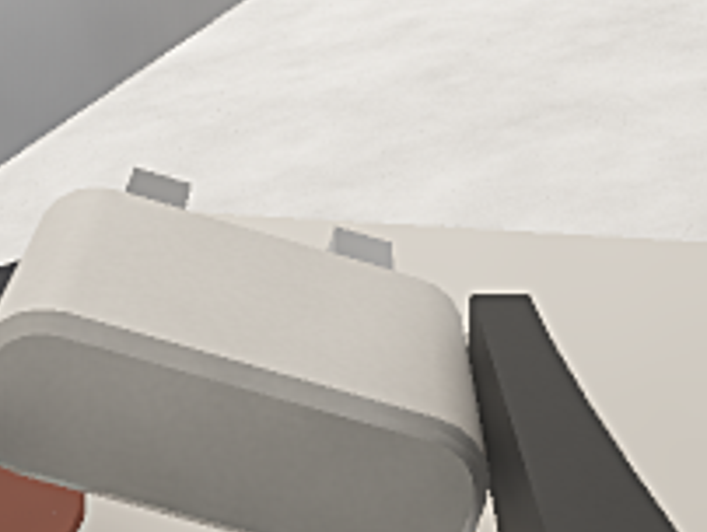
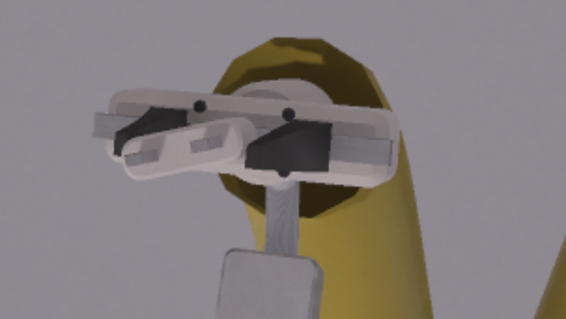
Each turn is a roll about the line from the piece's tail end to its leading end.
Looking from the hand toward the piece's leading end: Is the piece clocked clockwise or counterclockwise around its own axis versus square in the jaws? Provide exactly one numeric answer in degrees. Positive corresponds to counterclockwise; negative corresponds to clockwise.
-16.9
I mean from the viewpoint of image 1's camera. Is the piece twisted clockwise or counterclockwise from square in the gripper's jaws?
clockwise
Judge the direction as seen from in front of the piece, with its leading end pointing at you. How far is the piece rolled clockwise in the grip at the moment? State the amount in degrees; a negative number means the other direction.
-16.9
